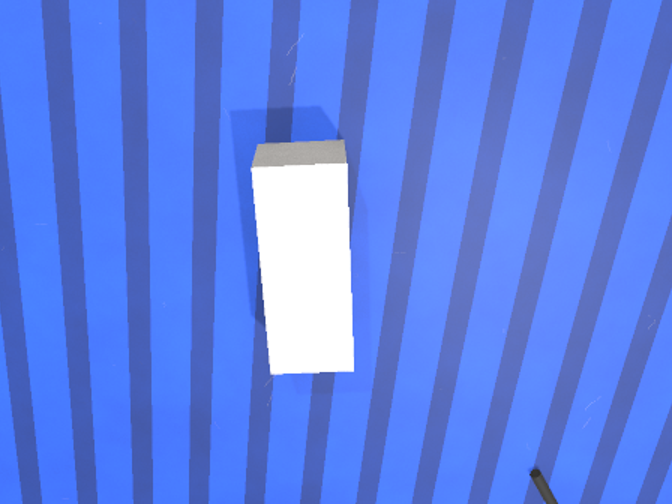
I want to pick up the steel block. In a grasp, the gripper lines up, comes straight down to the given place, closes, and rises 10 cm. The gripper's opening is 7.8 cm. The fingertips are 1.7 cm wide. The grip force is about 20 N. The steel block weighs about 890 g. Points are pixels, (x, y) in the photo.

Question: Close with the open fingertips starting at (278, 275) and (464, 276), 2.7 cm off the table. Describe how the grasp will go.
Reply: A finger hits the steel block on the way in.
